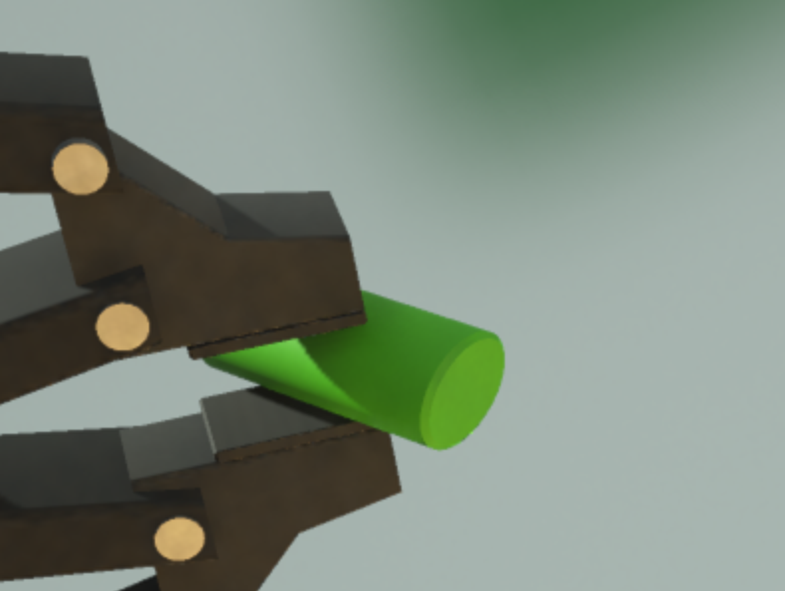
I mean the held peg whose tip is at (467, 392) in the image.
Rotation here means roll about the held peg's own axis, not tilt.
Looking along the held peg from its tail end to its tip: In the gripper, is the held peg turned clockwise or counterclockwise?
clockwise
